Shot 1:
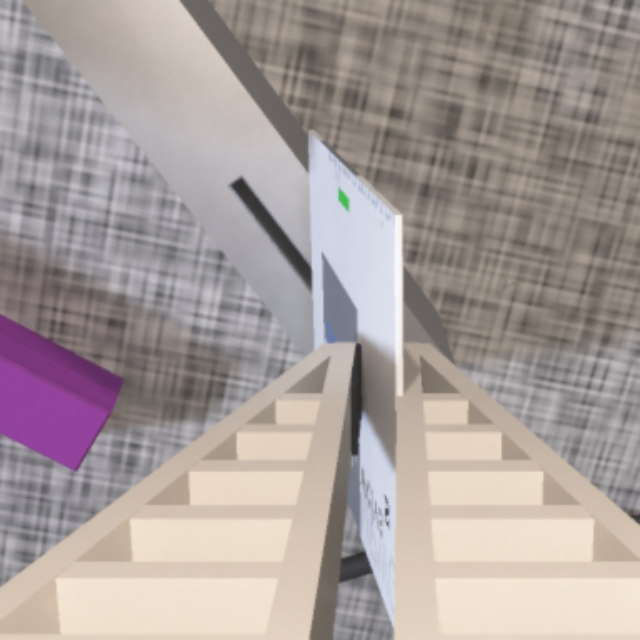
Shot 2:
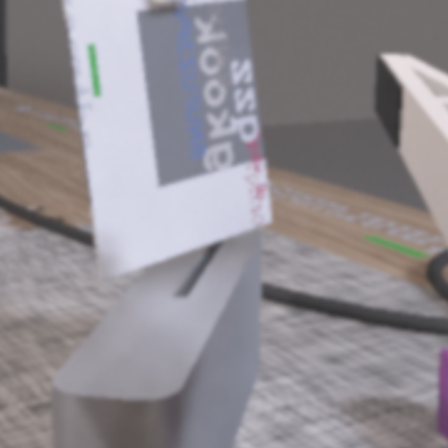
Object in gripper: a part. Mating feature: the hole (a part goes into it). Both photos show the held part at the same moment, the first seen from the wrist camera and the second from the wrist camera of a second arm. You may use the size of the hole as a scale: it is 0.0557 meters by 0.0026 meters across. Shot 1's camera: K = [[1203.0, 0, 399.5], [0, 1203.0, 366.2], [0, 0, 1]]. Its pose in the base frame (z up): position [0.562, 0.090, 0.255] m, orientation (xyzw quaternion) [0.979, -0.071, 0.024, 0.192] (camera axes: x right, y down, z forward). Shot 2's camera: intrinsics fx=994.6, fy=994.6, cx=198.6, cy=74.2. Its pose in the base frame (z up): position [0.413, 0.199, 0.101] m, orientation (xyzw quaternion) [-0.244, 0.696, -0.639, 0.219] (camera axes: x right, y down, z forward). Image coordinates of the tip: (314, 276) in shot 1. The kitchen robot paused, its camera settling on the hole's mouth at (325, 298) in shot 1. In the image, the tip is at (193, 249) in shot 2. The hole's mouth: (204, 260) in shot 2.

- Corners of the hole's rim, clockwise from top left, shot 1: (230, 186), (241, 177), (414, 401), (403, 409)
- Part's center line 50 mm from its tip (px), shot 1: (354, 353)
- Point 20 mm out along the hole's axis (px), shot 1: (327, 334)
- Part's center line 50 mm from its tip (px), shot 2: (165, 34)
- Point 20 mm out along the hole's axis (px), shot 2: (204, 177)
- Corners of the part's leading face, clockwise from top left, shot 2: (105, 279), (265, 223), (268, 223), (107, 279)
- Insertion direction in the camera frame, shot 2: [-0.01, 1.00, 0.09]
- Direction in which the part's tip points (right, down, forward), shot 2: [0.12, 0.99, 0.06]
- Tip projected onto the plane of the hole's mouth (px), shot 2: (192, 267)
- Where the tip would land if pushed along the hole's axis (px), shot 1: (314, 270)

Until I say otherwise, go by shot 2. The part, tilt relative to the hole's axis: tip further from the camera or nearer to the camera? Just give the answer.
Nearer

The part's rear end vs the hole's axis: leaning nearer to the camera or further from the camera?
Further

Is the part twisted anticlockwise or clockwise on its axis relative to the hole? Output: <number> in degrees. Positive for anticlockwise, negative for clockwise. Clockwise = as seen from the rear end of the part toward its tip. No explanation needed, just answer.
-35.1

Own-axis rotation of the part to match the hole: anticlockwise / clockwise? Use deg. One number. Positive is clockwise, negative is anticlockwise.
-35.1

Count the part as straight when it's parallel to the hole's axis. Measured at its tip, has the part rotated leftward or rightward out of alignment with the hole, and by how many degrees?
Rightward, 7.6°

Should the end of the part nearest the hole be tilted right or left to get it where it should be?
left

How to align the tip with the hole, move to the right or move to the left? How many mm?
Right, 2.7 mm

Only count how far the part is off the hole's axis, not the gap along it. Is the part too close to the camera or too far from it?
Too close

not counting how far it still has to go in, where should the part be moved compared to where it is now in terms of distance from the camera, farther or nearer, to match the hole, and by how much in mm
farther, 5.5 mm

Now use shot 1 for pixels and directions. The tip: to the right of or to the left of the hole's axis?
Left

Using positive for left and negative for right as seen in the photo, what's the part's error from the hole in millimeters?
+2.0 mm
